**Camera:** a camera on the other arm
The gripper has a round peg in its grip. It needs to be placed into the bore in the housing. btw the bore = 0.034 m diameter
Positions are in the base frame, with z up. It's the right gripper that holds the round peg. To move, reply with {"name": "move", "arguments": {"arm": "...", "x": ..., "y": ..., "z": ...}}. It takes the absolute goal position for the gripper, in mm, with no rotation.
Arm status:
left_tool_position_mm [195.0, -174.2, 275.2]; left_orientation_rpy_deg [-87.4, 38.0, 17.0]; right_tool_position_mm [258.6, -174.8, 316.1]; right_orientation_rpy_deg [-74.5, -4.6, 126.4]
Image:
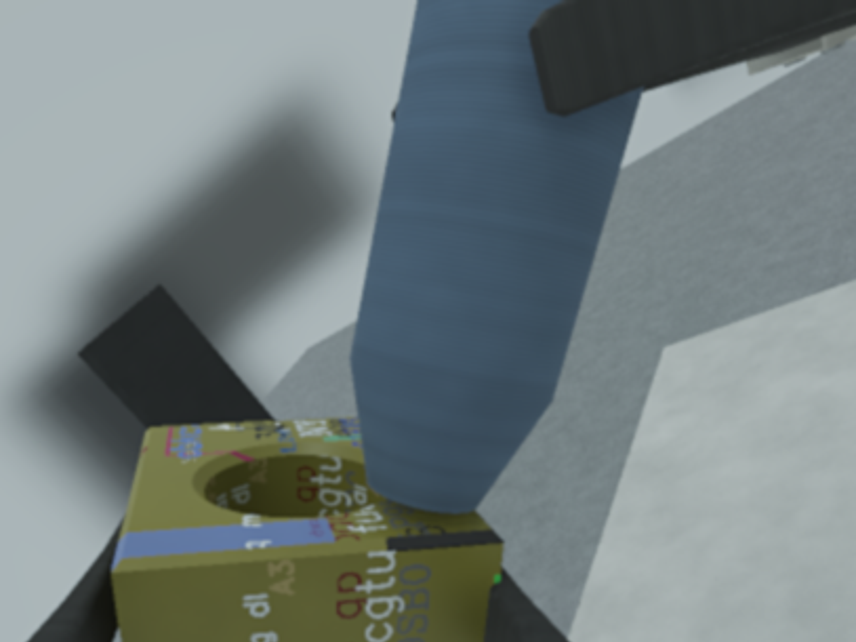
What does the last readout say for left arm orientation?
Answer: [-87.4, 38.0, 17.0]

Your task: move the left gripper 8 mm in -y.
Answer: {"name": "move", "arguments": {"arm": "left", "x": 195.0, "y": -182.2, "z": 275.2}}
